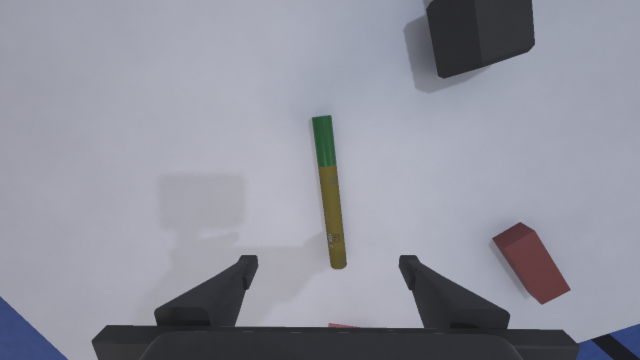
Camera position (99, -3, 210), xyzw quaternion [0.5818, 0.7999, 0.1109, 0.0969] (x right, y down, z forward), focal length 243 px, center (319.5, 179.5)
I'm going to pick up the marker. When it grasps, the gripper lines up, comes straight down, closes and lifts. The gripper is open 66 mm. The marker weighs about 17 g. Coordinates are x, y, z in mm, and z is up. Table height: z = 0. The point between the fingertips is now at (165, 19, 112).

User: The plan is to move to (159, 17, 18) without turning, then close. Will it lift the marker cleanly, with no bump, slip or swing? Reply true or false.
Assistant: false

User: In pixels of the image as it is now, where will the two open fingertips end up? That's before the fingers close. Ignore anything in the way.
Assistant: (288, 186) and (367, 186)

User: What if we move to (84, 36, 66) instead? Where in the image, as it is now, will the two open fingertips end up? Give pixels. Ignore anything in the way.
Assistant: (342, 103) and (461, 101)

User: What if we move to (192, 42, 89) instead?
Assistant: (295, 285) and (406, 286)

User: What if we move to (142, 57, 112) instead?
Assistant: (349, 242) and (497, 242)

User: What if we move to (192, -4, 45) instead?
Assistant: (244, 227) and (331, 227)

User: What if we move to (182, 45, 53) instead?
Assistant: (308, 241) and (399, 240)

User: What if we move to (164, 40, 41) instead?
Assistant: (310, 210) and (398, 210)

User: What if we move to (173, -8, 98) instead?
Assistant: (211, 244) and (335, 244)
